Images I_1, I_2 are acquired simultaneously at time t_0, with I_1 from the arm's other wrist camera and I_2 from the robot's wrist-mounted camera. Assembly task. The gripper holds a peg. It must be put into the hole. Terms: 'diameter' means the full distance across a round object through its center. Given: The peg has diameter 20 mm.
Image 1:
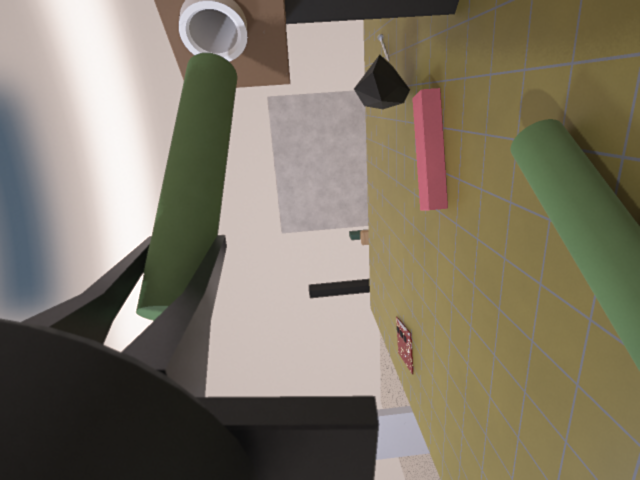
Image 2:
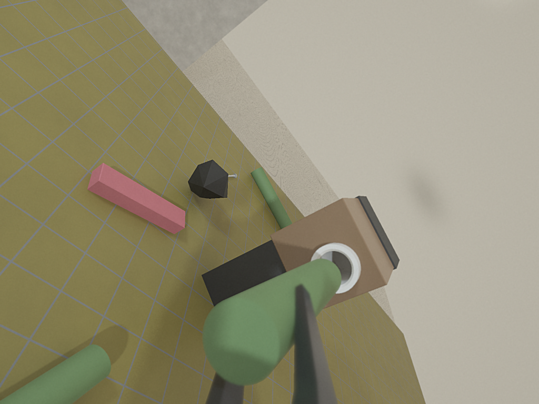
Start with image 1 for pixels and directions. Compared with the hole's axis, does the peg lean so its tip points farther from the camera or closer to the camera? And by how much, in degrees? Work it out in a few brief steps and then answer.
If it were straight, the peg would be seen about 39° from end-on
It's seen about 43° from end-on
Its tail end leans 43 - 39 = 4° farther from the camera, so its tip points closer to the camera
=> closer, 4°
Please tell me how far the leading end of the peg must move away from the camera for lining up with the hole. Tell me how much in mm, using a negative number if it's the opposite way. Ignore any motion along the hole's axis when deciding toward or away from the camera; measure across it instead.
0.0
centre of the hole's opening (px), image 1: (213, 34)
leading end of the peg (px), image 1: (212, 73)
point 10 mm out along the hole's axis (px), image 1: (213, 49)
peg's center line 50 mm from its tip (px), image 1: (195, 175)
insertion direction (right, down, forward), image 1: [-0.11, -0.88, 0.46]
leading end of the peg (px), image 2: (321, 277)
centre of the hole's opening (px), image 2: (333, 268)
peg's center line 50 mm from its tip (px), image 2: (296, 297)
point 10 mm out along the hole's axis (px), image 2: (329, 272)
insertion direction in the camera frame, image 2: [0.41, -0.01, 0.91]
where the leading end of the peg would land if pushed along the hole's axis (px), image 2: (333, 268)
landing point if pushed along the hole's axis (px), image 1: (213, 34)
